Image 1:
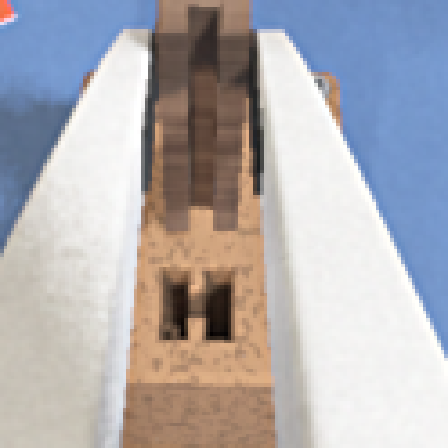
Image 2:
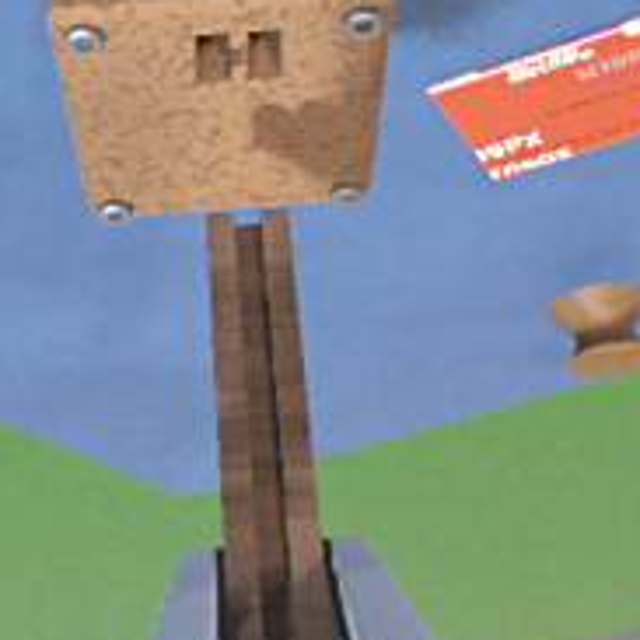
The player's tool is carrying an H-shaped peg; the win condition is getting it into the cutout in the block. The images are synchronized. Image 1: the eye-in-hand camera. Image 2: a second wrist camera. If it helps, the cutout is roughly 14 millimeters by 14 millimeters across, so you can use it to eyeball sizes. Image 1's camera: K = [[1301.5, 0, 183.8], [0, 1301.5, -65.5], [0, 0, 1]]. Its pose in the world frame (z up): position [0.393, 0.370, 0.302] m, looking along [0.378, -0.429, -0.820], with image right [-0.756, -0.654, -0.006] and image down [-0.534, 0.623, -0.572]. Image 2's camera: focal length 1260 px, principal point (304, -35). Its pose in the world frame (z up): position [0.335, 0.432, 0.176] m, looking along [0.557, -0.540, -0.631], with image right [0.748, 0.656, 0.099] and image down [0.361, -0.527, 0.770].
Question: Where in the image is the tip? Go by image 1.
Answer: (201, 198)
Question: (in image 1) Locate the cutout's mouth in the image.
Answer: (196, 302)
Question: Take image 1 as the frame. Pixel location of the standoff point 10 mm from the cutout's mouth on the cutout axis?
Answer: (196, 284)
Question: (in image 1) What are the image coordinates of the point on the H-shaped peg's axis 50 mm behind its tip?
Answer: (203, 63)
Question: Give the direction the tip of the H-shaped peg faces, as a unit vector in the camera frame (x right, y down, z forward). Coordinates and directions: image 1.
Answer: [0.01, 0.57, 0.82]
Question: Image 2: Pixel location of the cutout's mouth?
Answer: (239, 59)
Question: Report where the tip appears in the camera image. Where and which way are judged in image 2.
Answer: (247, 229)
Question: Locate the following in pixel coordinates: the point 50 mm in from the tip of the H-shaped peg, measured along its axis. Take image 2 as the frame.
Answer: (273, 568)
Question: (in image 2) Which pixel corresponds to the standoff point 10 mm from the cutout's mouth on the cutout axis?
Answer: (243, 111)
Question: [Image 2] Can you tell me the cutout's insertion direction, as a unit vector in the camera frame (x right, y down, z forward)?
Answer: [-0.10, -0.77, 0.63]
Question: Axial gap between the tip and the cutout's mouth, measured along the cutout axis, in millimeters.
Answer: 25.4 mm
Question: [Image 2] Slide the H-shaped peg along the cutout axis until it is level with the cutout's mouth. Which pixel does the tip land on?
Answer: (236, 95)
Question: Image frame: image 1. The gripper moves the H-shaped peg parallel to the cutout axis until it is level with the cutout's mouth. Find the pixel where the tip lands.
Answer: (200, 250)
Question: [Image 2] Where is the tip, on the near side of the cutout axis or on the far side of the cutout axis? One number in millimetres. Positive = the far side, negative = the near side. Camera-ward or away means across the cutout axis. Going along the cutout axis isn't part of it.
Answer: 10.3
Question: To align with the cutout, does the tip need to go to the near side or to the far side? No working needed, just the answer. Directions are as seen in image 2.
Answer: near side
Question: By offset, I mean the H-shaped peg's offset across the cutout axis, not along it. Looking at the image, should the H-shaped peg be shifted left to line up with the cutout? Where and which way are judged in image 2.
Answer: No
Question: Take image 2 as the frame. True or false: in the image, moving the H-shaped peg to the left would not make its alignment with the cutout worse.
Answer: False
